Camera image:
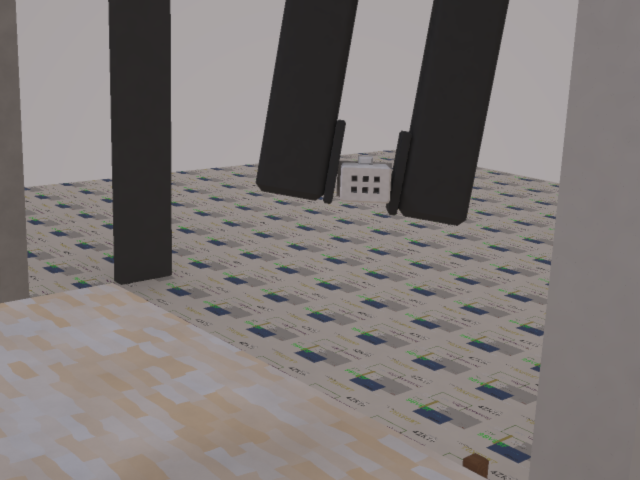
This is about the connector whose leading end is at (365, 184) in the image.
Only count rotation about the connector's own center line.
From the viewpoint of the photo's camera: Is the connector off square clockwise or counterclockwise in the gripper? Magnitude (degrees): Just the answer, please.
Counterclockwise, 8°
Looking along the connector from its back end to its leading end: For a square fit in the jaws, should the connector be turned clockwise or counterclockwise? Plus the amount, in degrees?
Counterclockwise, 8°
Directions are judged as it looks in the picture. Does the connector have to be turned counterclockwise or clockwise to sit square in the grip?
Clockwise
